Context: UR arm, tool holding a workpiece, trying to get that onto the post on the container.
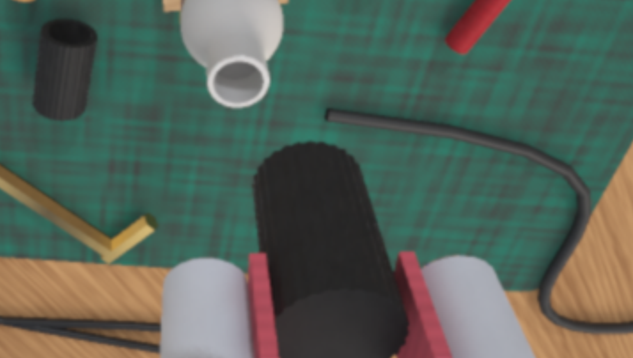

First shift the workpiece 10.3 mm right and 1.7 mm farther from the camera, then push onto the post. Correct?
Not yet. That move goes the wrong way. Move the workpiece 10.3 mm left and 1.7 mm farther from the camera. Then push it straight on.
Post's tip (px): x=238, y=82
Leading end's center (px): x=307, y=183
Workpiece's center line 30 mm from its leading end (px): x=336, y=327
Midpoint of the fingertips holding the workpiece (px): x=326, y=283
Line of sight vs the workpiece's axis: 43.0°
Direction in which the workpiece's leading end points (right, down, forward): [0.00, -0.53, 0.85]
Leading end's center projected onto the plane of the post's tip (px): x=281, y=69
